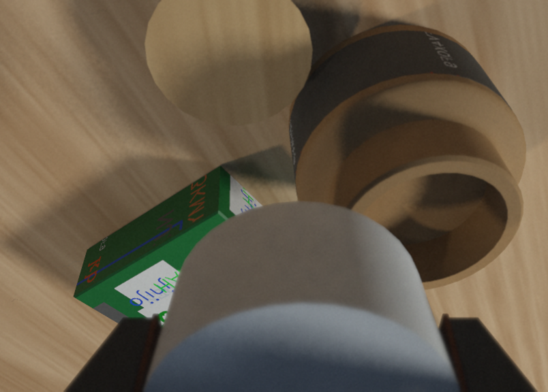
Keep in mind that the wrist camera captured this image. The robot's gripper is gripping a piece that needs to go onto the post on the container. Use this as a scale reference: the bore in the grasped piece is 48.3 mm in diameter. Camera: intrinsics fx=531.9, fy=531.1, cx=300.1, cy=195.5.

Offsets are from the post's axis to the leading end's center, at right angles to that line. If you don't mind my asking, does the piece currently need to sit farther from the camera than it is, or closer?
farther
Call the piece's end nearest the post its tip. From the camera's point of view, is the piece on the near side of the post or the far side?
The near side.
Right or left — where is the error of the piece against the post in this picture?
Left
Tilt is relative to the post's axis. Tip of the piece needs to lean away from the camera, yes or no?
No
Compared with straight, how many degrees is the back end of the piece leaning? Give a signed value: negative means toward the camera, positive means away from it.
-13°
